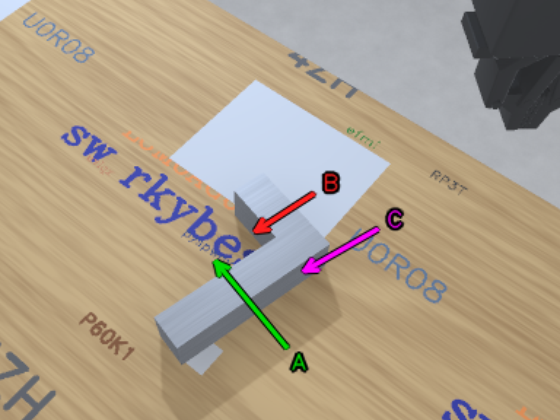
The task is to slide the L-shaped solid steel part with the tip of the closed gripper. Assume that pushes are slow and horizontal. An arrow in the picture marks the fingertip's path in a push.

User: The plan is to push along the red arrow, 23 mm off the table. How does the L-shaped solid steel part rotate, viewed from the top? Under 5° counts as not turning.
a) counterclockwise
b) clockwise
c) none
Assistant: a
